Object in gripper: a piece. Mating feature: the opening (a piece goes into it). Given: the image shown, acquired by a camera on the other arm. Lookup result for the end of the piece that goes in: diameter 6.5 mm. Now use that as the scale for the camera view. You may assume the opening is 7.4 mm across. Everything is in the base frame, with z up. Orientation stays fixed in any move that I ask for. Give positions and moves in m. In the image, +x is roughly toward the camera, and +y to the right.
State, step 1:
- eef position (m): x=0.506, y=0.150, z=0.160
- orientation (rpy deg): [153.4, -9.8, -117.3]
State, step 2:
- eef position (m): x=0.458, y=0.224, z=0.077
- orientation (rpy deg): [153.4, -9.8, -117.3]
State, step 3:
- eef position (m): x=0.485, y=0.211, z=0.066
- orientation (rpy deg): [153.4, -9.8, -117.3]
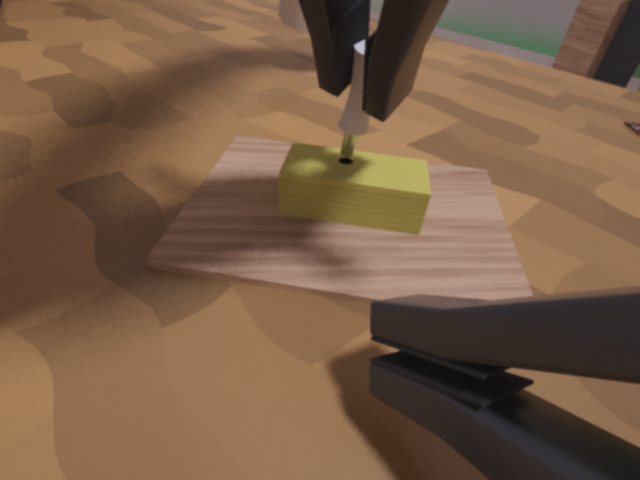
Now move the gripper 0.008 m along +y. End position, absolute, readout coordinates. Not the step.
x=0.485, y=0.219, z=0.066
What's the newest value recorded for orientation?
[153.4, -9.8, -117.3]
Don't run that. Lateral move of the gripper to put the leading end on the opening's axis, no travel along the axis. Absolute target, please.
x=0.484, y=0.211, z=0.066
